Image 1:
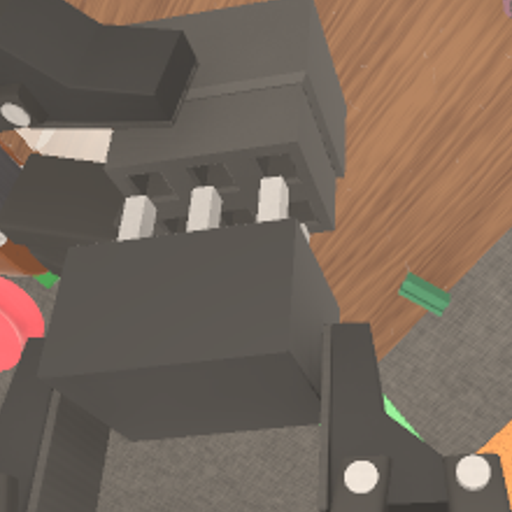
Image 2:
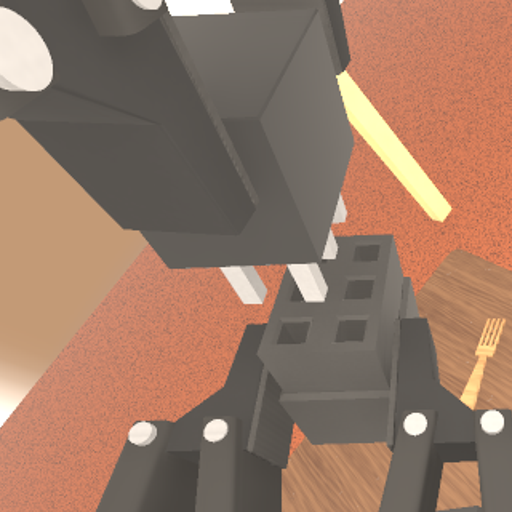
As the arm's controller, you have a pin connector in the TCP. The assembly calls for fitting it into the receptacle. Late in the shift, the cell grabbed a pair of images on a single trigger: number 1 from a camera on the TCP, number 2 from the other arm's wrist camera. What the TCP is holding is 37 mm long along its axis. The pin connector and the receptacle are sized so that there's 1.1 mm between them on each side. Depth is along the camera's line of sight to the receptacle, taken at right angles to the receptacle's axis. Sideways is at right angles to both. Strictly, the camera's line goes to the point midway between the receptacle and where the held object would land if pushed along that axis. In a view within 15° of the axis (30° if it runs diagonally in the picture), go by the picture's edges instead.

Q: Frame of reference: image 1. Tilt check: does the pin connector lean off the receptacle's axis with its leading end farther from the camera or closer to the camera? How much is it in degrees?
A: 0.0 degrees
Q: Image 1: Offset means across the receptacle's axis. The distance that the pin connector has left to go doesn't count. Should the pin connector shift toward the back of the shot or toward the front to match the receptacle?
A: Toward the back
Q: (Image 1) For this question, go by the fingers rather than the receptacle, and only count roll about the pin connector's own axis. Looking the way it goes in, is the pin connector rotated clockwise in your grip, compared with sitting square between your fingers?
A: No
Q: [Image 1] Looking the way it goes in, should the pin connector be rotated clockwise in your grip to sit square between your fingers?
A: Yes
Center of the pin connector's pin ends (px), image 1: [222, 217]
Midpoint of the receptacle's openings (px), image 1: [226, 202]
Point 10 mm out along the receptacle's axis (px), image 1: [221, 244]
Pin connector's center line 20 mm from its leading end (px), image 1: [210, 312]
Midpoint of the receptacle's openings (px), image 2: [331, 288]
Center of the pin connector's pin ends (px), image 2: [299, 254]
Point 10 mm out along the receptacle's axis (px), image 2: [316, 252]
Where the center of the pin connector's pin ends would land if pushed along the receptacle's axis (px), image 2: [312, 282]
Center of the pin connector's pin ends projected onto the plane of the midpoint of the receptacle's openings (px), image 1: [226, 183]
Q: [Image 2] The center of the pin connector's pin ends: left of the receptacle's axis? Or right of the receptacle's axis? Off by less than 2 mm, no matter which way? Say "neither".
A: Left
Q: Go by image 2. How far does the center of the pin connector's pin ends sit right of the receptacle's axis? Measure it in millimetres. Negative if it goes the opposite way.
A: -3.2
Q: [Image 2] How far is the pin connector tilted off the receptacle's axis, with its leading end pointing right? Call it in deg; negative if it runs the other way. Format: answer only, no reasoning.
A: 0.0
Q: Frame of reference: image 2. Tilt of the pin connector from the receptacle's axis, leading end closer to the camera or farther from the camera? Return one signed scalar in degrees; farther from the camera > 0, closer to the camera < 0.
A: 0.0
